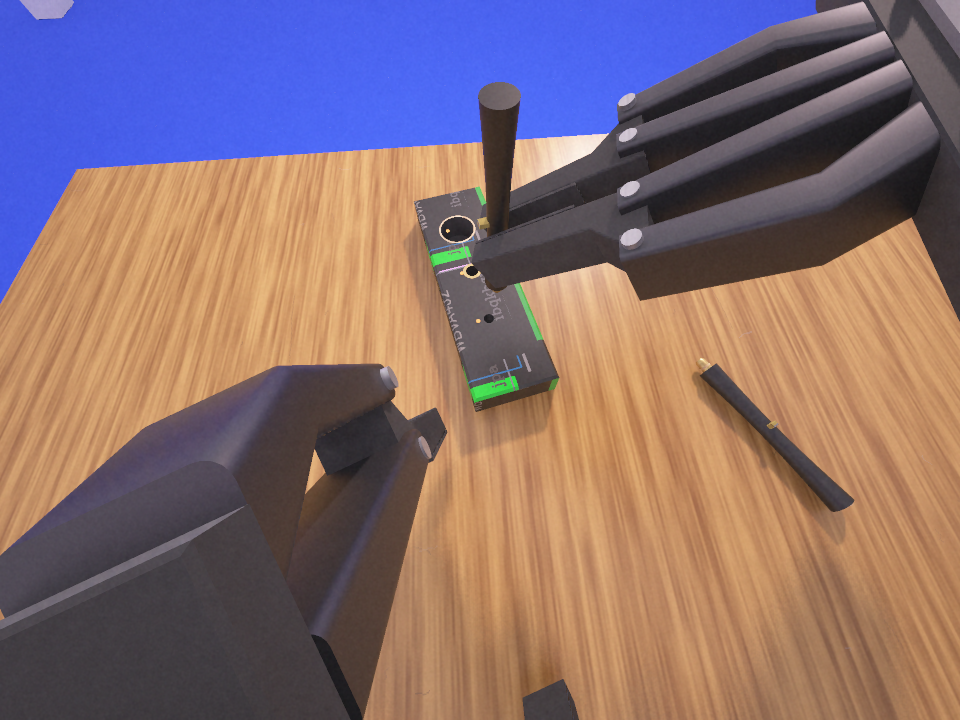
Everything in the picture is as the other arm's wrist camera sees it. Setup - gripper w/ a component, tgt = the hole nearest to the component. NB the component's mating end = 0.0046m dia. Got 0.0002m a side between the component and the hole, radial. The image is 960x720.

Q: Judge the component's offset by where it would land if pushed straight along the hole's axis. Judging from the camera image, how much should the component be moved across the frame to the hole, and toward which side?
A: 3.3 mm toward the left

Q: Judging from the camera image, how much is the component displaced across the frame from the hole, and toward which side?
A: 3.3 mm toward the right

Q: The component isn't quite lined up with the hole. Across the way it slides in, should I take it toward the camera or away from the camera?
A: away

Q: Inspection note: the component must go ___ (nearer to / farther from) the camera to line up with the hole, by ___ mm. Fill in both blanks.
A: Farther from, 3.5 mm

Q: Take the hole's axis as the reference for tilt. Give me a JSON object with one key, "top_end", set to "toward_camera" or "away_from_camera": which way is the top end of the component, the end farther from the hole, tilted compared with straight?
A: {"top_end": "toward_camera"}

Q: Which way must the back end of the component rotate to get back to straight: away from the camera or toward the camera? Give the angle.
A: Away from the camera, 3°

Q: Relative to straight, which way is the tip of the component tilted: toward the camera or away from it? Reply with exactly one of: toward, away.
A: away
